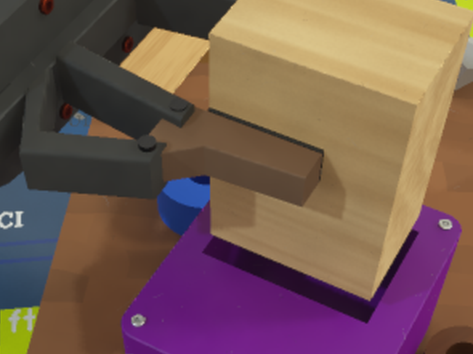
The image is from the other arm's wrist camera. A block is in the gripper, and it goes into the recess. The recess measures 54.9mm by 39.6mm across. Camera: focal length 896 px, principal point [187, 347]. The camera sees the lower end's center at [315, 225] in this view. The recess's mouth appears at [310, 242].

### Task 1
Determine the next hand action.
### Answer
It's lined up and straight, so push it straight in.
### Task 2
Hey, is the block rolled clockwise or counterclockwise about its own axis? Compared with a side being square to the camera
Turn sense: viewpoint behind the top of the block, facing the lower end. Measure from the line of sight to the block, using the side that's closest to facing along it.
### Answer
clockwise
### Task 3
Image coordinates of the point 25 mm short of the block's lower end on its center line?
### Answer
[323, 165]
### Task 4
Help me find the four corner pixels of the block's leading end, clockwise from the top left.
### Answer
[266, 157], [418, 216], [369, 301], [210, 234]
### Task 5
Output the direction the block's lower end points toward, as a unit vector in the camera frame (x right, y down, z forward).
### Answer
[0.03, 0.55, 0.84]
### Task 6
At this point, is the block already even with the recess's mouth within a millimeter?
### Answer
no
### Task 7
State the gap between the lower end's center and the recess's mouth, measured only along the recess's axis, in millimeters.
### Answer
6.8
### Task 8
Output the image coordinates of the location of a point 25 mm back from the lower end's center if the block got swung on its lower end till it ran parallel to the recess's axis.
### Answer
[323, 165]
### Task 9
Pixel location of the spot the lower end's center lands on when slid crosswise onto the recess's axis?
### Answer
[313, 227]
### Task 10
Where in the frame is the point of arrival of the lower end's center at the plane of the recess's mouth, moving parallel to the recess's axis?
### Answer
[313, 239]
